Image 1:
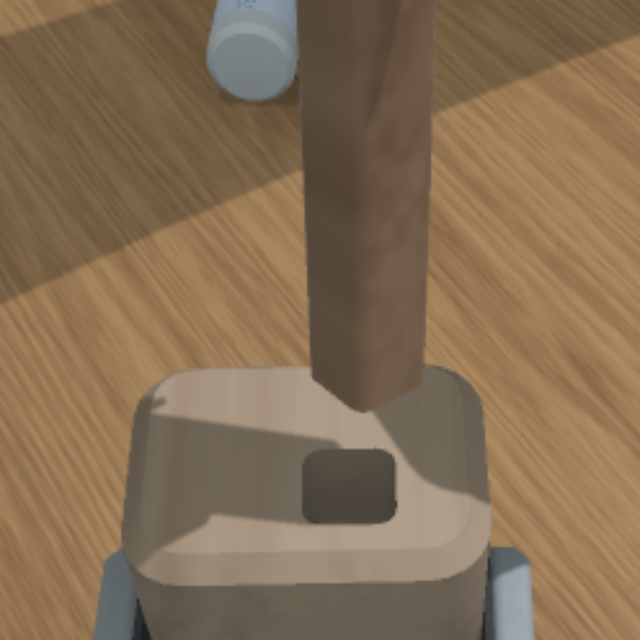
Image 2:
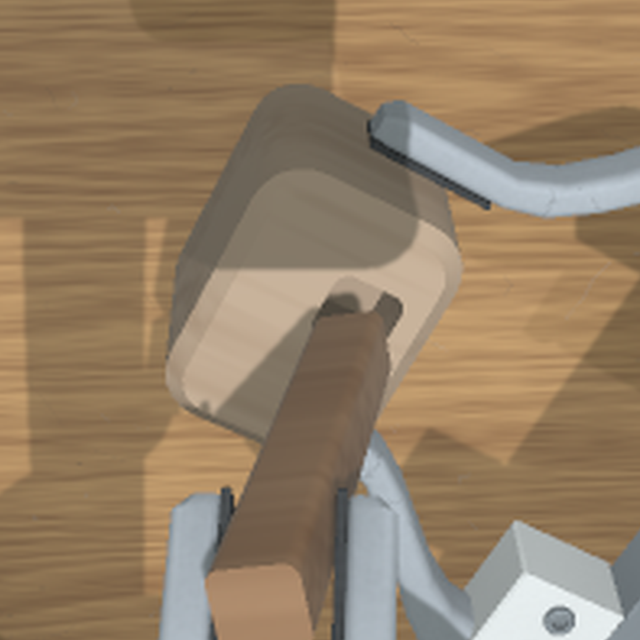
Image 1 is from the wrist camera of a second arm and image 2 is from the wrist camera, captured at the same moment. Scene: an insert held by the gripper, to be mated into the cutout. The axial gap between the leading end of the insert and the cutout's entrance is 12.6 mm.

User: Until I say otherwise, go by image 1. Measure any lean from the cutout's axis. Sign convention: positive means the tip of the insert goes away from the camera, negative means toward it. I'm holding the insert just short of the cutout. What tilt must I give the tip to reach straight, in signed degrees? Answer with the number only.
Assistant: 12
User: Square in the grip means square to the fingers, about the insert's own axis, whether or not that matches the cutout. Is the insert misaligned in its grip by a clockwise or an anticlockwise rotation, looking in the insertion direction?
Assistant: Anticlockwise
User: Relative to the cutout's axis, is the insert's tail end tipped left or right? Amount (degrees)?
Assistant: 2° right
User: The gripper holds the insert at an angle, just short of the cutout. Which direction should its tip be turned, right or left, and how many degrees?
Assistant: Right, 2 degrees
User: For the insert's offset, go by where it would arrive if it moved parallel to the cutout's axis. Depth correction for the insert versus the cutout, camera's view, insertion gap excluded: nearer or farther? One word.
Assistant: nearer
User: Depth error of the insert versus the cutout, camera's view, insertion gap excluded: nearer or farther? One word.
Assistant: farther
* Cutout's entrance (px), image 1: (349, 486)
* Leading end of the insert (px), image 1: (367, 376)
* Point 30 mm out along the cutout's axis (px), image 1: (334, 244)
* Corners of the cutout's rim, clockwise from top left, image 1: (302, 449), (395, 447), (397, 524), (301, 526)
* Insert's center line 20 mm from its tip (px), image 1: (366, 162)
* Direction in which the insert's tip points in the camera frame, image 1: [-0.02, 0.71, 0.71]
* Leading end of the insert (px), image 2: (352, 347)
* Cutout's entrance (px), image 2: (357, 318)
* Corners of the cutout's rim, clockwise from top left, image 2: (341, 271), (409, 303), (372, 363), (305, 332)
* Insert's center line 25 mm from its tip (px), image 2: (318, 443)
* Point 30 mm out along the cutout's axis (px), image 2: (370, 455)
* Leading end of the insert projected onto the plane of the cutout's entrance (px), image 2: (347, 295)
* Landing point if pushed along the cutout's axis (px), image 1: (370, 465)
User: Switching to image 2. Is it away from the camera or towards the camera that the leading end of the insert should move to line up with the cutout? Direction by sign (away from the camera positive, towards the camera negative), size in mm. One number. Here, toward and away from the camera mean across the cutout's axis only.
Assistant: +2.9
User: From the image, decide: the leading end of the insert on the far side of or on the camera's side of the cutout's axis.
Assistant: Camera's side
